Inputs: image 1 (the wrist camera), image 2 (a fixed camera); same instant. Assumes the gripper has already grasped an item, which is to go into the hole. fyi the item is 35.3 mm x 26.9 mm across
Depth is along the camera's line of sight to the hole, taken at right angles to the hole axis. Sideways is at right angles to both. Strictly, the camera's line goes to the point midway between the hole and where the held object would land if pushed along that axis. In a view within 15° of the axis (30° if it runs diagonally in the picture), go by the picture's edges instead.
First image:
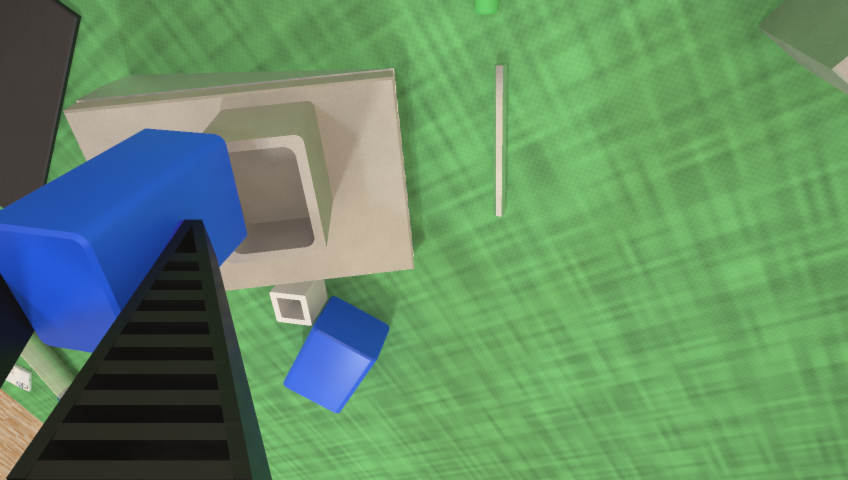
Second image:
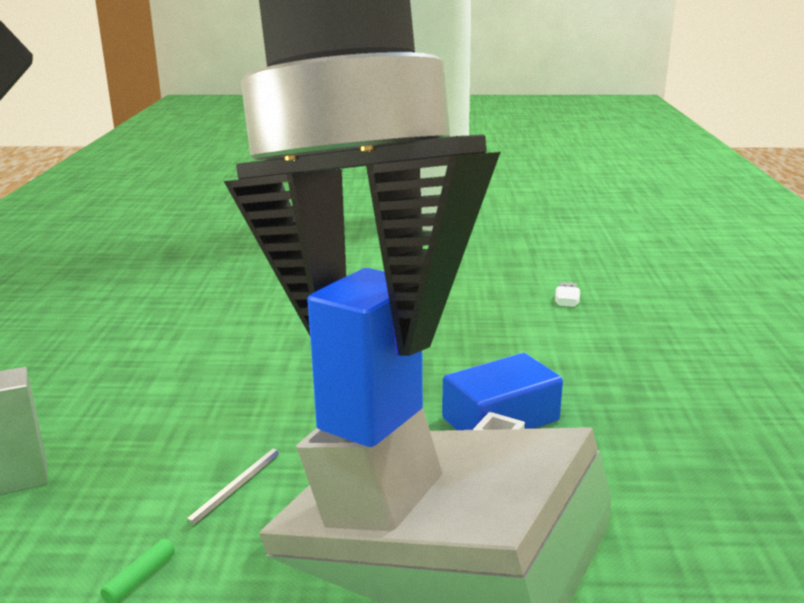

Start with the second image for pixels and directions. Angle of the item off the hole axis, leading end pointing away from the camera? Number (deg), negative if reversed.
10
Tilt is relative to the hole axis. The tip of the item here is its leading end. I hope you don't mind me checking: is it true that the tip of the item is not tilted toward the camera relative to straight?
Yes
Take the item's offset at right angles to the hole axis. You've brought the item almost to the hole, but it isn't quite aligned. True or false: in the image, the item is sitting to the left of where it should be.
False
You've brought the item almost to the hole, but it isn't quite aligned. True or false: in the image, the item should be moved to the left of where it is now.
True
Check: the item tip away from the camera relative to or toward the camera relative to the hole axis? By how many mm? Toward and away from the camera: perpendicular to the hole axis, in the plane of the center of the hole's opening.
Toward, 18.5 mm
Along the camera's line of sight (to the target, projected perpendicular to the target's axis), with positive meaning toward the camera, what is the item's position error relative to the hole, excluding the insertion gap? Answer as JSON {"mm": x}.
{"mm": 18.5}
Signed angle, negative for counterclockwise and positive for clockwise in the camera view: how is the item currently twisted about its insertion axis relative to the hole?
5°
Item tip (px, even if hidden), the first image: [198, 185]
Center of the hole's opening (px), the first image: [262, 203]
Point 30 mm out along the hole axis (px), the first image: [242, 253]
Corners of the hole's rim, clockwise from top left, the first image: [200, 155], [293, 145], [316, 245], [233, 255]
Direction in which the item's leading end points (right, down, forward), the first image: [0.20, -0.55, 0.81]
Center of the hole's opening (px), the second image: [358, 420]
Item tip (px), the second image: [370, 418]
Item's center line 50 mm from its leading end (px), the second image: [365, 295]
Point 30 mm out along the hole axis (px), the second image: [336, 351]
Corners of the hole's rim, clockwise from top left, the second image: [305, 443], [354, 400], [410, 397], [363, 442]
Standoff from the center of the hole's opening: 6.3 mm
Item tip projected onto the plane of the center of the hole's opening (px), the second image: [375, 433]
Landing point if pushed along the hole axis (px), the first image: [203, 176]
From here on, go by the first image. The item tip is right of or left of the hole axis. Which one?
Left
